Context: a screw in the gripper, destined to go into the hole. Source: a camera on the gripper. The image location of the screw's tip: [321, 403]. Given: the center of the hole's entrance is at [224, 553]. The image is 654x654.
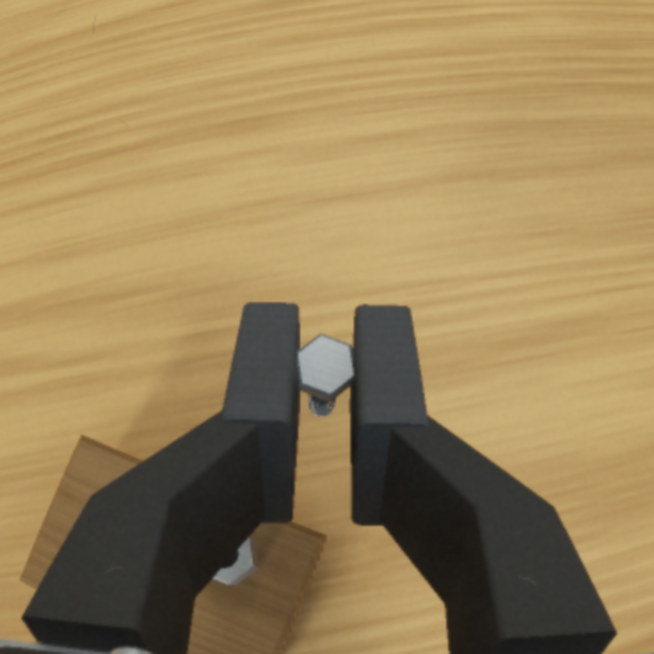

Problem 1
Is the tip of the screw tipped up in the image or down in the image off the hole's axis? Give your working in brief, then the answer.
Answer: Tip at [321, 403]
30 mm back along its center line: [324, 378]
If it were straight, that would be at [321, 357]
The difference has a component of 20.4 px down in the image
At about 5.35 px/mm, that's 20.4 / 5.35 = 3.8 mm
Its rear end leans asin(3.8 / 30) = 7° that way, so its tip points up in the image
Final answer: up

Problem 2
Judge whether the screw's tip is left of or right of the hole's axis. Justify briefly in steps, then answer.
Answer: Tip at [321, 403], hole at [224, 553]
Gap along the axis ≈ 5.1 mm
Pushed straight in, it lands at [321, 409]
Its miss has a component of 96.3 px right
Scale that way ≈ 4.45 px/mm
Offset = 96.3 / 4.45 = 21.6 mm
Final answer: right

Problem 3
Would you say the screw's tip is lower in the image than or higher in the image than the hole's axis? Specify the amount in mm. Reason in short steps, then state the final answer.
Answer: Tip at [321, 403], hole at [224, 553]
Gap along the axis ≈ 5.1 mm
Pushed straight in, it lands at [321, 409]
Its miss has a component of 145.1 px up in the image
Scale that way ≈ 4.4 px/mm
Offset = 145.1 / 4.4 = 33.0 mm
Final answer: 33.0 mm higher
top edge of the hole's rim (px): [224, 539]
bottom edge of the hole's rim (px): [224, 568]
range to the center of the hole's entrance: 14.4 cm
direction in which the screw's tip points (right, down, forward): [0.00, 0.15, 0.99]
